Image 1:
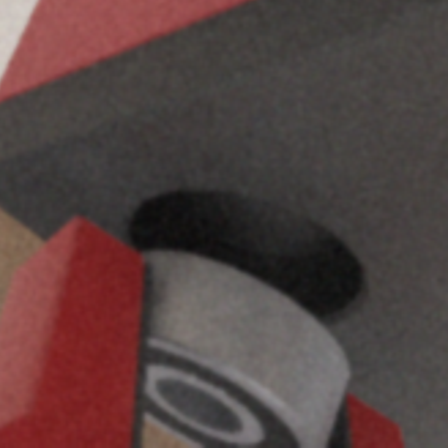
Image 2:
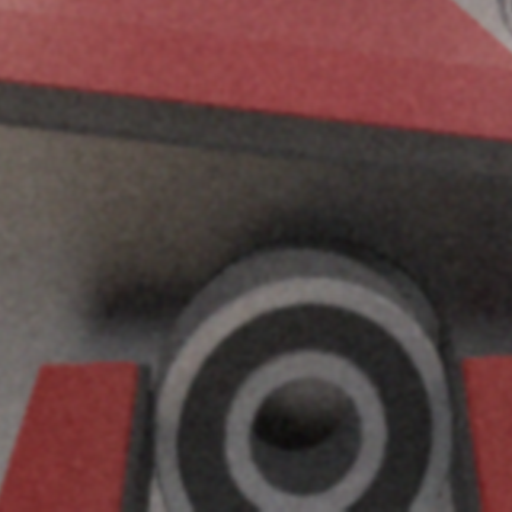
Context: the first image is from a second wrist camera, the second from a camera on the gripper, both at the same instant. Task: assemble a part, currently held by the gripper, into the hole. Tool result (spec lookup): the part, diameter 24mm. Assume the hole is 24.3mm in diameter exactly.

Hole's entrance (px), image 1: [242, 263]
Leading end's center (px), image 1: [232, 325]
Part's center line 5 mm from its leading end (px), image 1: [212, 374]
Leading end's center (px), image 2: [295, 395]
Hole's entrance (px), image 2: [312, 375]
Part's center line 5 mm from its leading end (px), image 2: [302, 420]
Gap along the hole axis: 0.5 cm
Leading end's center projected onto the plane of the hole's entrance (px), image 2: [295, 362]
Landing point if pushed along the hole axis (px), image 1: [244, 274]
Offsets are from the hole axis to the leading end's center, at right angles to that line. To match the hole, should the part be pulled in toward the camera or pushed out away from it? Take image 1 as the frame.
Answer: Pulled in
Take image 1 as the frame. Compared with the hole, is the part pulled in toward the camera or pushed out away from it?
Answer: Pushed out
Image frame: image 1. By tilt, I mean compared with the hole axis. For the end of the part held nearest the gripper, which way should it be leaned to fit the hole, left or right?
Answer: right
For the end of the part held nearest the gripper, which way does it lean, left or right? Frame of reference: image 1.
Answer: left
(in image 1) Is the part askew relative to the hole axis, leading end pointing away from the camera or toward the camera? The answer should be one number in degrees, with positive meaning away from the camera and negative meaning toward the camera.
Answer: -3
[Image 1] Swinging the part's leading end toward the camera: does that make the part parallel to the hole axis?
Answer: No
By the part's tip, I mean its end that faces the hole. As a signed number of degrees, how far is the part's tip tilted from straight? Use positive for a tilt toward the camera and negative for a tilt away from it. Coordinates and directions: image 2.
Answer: -8°
